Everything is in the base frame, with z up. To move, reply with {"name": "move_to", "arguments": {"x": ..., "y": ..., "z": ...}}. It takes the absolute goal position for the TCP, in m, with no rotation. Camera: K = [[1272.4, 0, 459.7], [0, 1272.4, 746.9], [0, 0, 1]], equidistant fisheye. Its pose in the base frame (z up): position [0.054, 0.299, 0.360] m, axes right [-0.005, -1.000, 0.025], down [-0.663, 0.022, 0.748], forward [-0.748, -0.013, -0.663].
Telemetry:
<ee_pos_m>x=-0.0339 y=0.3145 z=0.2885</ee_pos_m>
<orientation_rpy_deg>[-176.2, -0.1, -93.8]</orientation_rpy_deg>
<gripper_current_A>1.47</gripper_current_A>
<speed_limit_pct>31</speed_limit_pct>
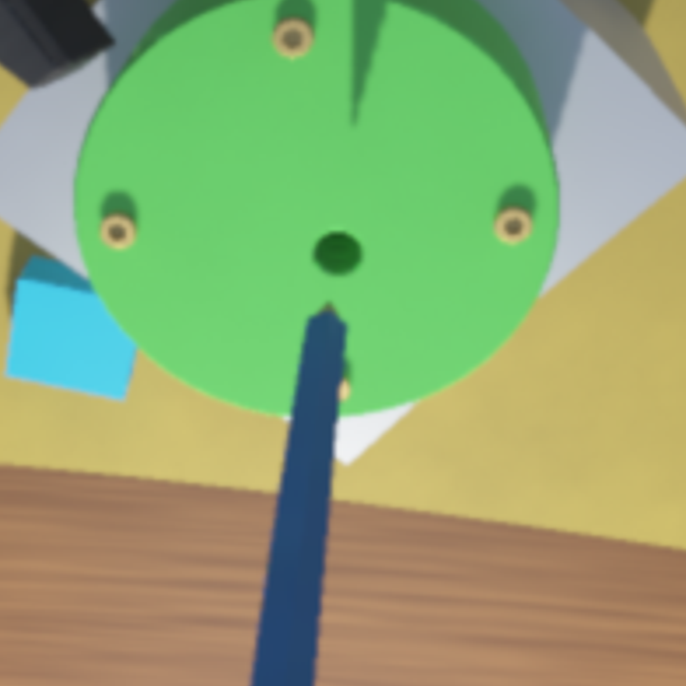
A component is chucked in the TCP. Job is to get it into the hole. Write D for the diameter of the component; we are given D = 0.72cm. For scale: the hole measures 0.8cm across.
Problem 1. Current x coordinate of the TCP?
-0.0339 m
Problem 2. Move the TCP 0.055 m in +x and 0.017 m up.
{"name": "move_to", "arguments": {"x": 0.0211, "y": 0.3145, "z": 0.3055}}
